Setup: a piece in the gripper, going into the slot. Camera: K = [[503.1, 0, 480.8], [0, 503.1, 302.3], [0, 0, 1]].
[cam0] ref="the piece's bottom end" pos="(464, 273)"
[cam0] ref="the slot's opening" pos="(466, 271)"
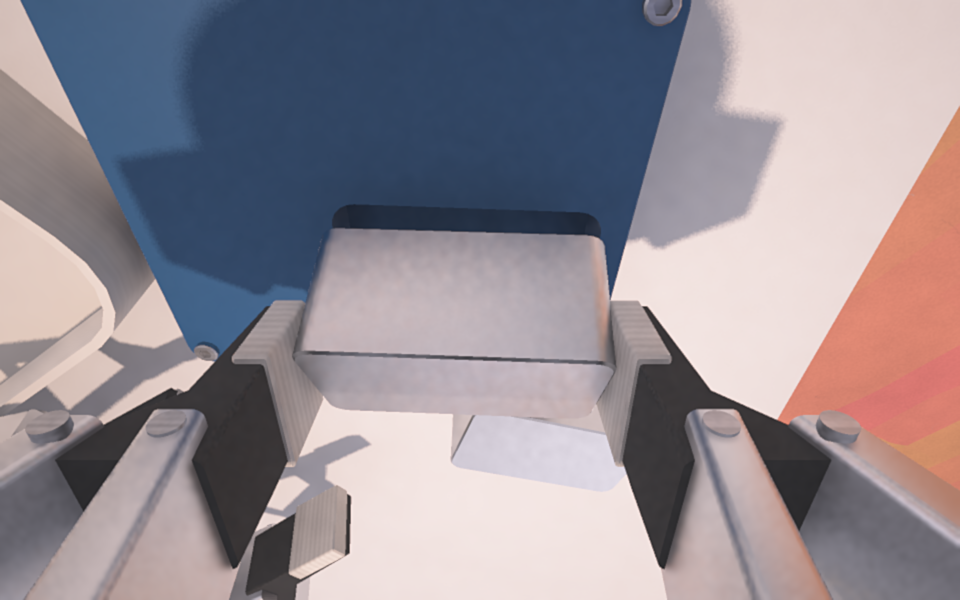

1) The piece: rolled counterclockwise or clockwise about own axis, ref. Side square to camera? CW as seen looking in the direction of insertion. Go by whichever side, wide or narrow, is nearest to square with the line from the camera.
counterclockwise
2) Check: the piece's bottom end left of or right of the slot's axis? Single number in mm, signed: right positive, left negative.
-0.4
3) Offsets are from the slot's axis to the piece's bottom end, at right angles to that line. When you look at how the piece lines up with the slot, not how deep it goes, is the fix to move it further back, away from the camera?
Yes
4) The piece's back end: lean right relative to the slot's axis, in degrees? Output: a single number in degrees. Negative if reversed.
-1
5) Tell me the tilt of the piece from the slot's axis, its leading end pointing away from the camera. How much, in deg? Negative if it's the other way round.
-19
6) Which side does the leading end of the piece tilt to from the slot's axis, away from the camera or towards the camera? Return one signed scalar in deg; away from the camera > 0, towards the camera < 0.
-19
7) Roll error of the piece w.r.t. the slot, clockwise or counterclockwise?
counterclockwise
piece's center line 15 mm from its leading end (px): (460, 333)
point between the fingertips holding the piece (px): (458, 352)
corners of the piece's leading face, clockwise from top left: (320, 227), (604, 235), (579, 311), (354, 303)
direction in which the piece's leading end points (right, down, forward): [0.04, -0.87, 0.50]
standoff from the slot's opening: 6.3 mm
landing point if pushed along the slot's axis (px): (465, 257)
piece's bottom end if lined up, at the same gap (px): (465, 287)
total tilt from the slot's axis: 19°
